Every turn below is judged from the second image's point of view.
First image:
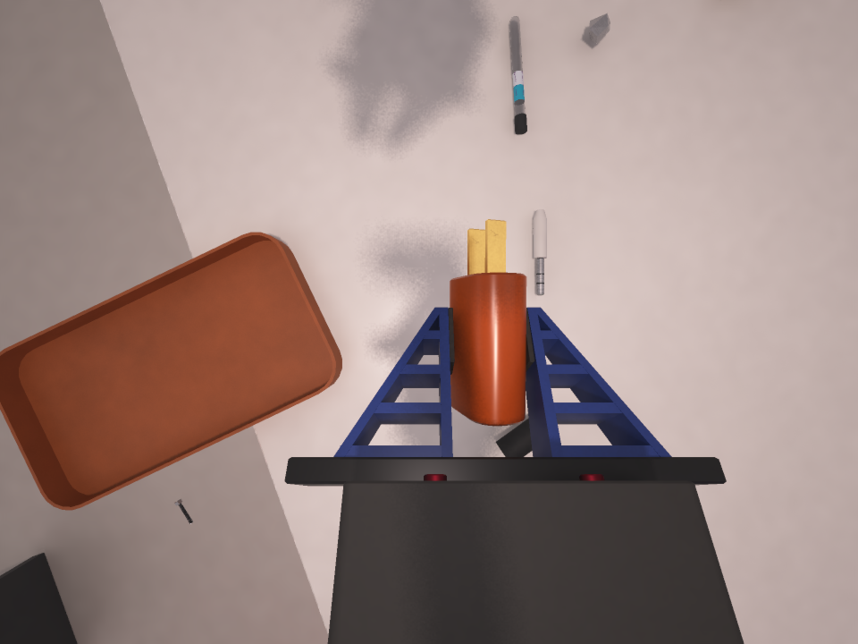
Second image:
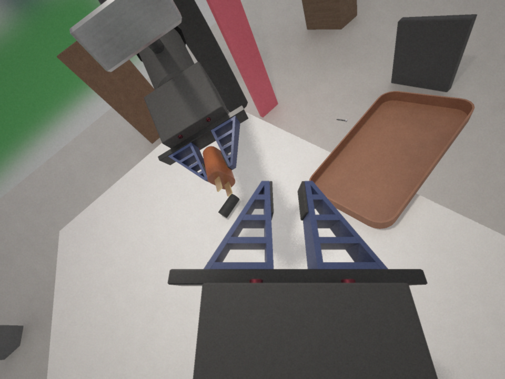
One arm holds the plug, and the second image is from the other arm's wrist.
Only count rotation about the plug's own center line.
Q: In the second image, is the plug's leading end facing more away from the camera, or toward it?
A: toward

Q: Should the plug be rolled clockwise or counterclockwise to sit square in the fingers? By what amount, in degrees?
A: clockwise, 19°

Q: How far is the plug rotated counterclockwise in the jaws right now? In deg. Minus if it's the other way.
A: 19
